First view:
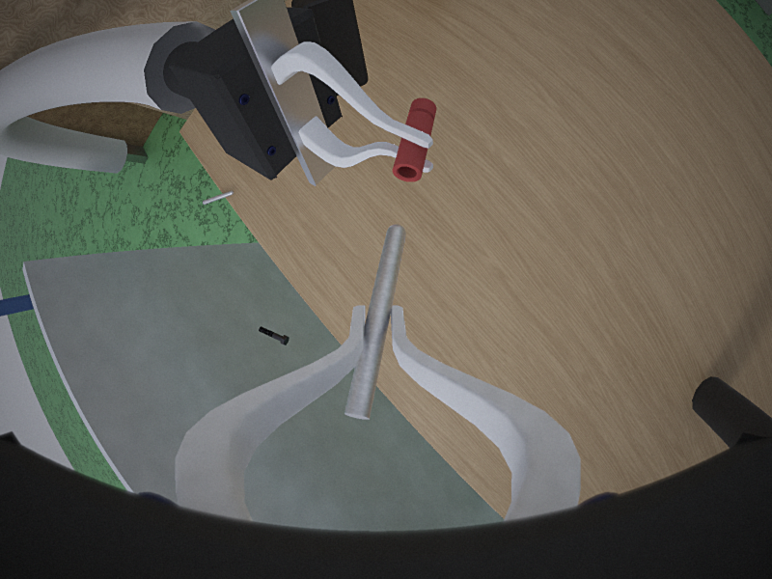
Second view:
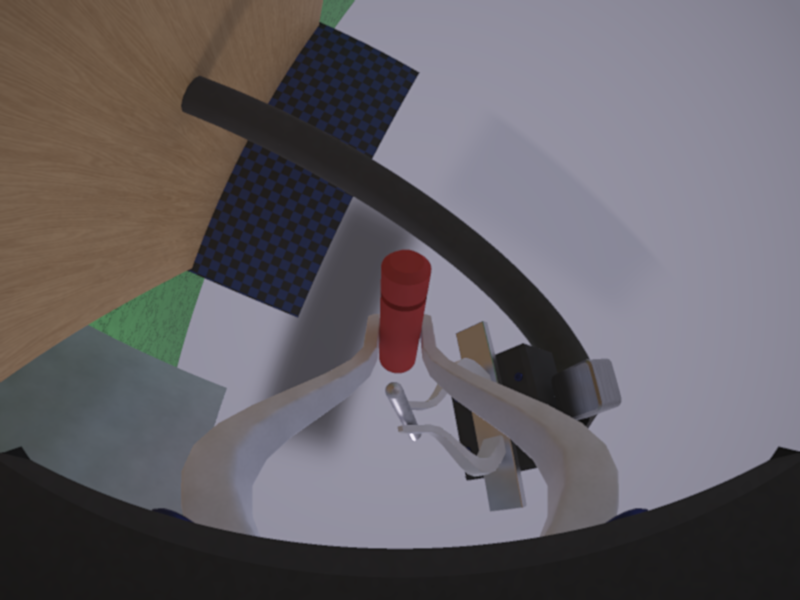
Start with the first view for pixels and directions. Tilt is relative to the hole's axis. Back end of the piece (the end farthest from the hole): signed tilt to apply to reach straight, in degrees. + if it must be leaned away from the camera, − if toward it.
13°
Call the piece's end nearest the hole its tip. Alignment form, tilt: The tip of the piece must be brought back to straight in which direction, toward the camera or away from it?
The tip must be brought back 13° toward the camera.
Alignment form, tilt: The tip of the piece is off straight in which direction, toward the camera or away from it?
The tip is off straight by 13° away from the camera.
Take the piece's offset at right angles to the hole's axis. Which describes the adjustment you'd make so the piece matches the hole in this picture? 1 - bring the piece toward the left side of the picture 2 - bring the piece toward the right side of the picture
1
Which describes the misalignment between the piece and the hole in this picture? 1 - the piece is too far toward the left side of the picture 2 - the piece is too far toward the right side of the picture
2
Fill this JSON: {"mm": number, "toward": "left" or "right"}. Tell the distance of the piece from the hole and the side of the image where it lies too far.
{"mm": 1, "toward": "right"}
